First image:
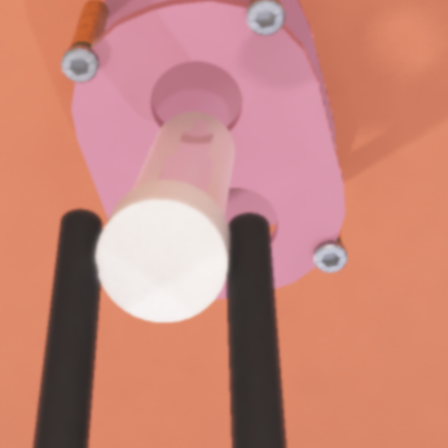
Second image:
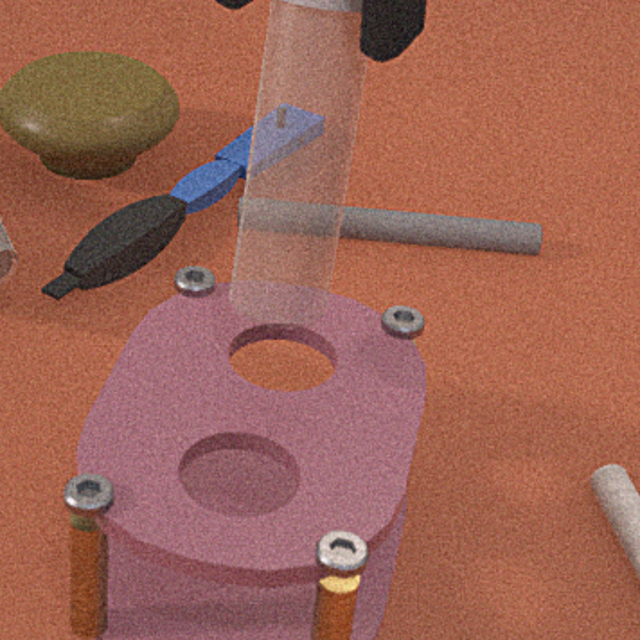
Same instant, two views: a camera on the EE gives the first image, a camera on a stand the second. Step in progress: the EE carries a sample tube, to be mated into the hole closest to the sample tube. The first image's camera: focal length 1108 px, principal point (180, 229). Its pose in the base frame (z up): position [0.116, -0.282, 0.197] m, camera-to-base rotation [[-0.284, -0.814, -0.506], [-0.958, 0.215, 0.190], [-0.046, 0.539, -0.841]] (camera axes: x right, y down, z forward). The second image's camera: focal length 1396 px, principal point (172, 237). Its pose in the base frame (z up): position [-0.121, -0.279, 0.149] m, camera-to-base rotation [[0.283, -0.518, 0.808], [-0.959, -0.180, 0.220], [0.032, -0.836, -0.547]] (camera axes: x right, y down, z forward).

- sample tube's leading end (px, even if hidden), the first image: (194, 149)
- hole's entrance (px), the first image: (196, 103)
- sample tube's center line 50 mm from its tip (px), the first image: (162, 257)
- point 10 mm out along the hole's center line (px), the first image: (194, 130)
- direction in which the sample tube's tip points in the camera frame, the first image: [0.09, -0.33, 0.94]
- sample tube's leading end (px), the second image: (276, 309)
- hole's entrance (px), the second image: (282, 356)
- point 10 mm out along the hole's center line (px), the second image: (288, 299)
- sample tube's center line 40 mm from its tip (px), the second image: (320, 24)
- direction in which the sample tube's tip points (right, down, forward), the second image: [-0.11, 0.93, 0.35]
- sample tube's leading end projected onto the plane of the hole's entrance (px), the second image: (271, 368)
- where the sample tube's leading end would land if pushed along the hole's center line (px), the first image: (196, 121)

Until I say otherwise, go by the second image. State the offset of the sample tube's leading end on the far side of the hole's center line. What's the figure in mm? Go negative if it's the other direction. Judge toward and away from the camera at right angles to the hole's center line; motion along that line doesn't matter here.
-3.1

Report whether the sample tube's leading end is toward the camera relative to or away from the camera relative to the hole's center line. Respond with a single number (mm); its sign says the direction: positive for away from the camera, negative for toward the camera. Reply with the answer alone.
-3.1

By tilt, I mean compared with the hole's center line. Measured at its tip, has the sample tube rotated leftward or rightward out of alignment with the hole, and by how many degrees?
Leftward, 3°

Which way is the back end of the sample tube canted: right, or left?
It's canted right.

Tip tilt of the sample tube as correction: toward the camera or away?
As correction, the tip should be tilted 13° away from the camera.

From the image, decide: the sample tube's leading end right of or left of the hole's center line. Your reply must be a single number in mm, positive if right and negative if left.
-1.5

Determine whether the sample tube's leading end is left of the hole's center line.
yes
